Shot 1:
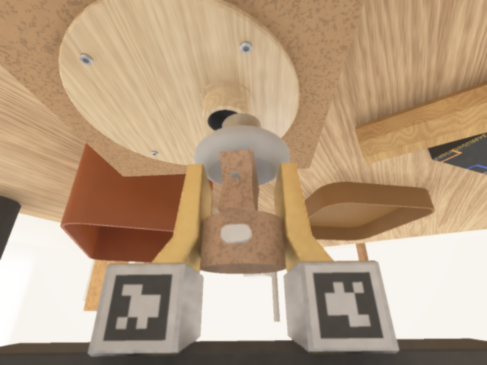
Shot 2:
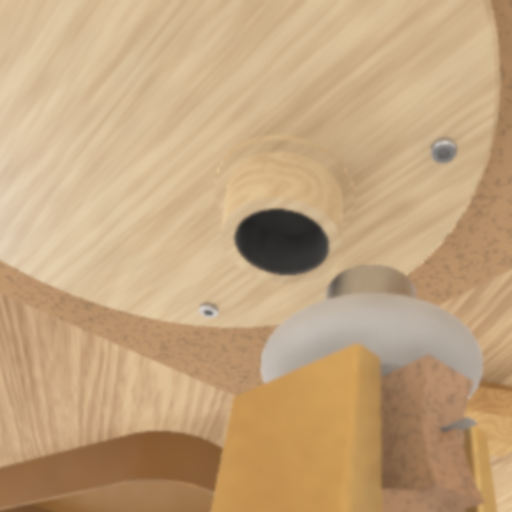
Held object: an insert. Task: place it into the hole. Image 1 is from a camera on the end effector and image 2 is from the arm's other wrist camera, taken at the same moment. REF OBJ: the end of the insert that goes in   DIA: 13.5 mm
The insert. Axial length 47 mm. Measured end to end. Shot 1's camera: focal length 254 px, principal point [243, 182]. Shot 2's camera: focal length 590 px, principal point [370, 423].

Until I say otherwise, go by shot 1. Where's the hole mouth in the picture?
[226, 122]
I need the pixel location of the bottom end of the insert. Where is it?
[241, 125]
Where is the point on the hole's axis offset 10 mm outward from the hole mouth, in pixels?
[225, 142]
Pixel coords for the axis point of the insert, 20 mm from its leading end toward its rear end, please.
[242, 178]
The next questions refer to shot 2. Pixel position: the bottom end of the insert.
[371, 293]
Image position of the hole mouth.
[282, 244]
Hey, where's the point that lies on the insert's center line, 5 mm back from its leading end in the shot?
[371, 321]
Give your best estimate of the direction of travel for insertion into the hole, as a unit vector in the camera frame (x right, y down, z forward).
[-0.01, -0.90, 0.43]
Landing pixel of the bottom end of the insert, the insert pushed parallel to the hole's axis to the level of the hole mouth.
[370, 232]
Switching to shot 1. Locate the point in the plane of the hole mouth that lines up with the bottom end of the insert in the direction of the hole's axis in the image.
[241, 99]
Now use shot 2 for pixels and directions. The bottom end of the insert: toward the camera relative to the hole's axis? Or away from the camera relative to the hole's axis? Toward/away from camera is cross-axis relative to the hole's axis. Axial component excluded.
Toward
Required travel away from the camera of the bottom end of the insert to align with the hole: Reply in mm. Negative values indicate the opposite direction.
+3.8
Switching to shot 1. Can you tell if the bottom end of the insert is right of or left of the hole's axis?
Right
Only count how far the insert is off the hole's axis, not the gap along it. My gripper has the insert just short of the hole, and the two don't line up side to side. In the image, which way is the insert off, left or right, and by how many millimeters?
Right, 5.8 mm
